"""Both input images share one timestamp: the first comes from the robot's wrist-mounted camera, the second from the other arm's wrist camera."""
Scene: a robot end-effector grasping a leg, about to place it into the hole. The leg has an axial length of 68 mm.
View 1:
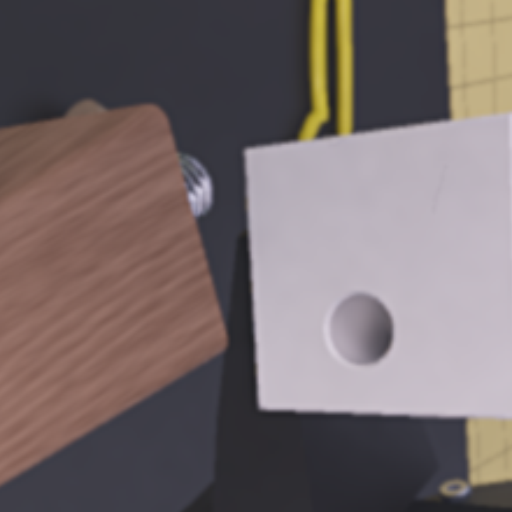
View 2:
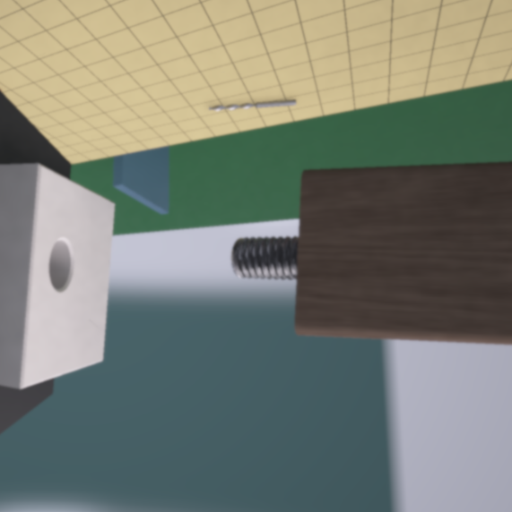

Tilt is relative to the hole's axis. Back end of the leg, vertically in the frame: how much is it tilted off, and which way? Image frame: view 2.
2°, up
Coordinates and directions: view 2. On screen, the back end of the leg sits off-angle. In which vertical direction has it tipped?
Up
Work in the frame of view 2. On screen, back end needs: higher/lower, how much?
Lower, 2°
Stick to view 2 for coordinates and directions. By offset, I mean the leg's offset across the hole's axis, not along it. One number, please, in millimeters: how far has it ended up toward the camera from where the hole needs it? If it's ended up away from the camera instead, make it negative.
-18.7 mm
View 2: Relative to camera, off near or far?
Far
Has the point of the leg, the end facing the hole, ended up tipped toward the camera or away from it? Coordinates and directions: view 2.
Away from it
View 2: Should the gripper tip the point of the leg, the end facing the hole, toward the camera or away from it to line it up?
Toward the camera
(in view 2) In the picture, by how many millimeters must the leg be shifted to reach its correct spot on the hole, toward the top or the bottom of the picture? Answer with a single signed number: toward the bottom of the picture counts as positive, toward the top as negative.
+3.2 mm
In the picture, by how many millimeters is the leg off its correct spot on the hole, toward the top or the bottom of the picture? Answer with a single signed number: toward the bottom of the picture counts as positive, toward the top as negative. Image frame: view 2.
-3.2 mm
